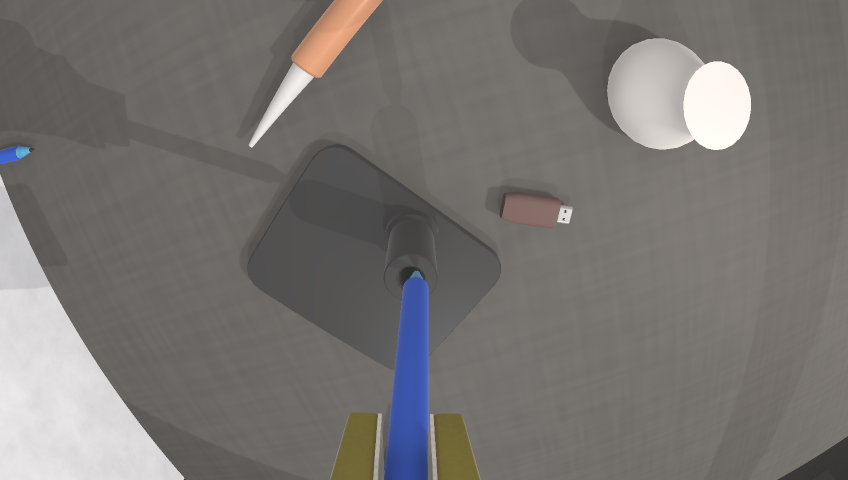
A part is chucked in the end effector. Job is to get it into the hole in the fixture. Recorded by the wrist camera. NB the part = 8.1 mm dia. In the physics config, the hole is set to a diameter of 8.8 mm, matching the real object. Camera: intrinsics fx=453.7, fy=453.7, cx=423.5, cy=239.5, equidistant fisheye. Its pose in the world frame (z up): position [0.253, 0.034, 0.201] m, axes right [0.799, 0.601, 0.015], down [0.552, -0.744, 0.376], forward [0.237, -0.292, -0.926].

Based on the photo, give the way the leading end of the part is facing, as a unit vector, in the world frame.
[0.02, 0.01, -1.00]
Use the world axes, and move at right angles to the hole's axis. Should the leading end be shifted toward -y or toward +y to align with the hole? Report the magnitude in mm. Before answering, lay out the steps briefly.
Move to the right ≈ -2.1 mm, along [0.81, 0.58, 0.00]
Move away from the viewer ≈ 3.6 mm, along [0.58, -0.81, 0.00]
y: -2.1 × 0.58 + 3.6 × -0.81 = -4.1 mm
Answer: -y, 4.1 mm
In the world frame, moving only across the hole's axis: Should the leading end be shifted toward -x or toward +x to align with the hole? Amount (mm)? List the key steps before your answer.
Move to the right ≈ -2.1 mm, along [0.81, 0.58, 0.00]
Move away from the viewer ≈ 3.6 mm, along [0.58, -0.81, 0.00]
x: -2.1 × 0.81 + 3.6 × 0.58 = 0.4 mm
Answer: +x, 0.4 mm
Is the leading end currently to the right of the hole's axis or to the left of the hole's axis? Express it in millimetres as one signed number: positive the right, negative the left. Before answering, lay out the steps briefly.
Leading end at [416, 269], hole at [410, 278]
Gap along the axis ≈ 0.2 mm
Pushed straight in, it lands at [416, 269]
Its miss has a component of 6.0 px to the right
Scale that way ≈ 2.87 px/mm
Offset = 6.0 / 2.87 = 2.1 mm
Answer: +2.1
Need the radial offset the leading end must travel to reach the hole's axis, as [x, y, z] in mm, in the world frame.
[0.4, -4.1, 0.0]
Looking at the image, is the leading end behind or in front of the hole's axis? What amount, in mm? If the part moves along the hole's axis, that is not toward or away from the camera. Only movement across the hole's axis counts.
in front, 3.6 mm
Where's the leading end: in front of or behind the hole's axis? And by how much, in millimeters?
in front, 3.6 mm
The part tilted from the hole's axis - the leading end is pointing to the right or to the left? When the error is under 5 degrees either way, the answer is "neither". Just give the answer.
neither
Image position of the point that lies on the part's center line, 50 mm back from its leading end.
[412, 356]
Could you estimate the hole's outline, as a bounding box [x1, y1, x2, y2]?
[398, 267, 423, 289]
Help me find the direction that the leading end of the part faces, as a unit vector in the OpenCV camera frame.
[0.01, -0.38, 0.93]
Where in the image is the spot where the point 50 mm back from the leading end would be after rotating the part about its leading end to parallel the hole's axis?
[417, 356]
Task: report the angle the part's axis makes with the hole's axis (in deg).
1 degree
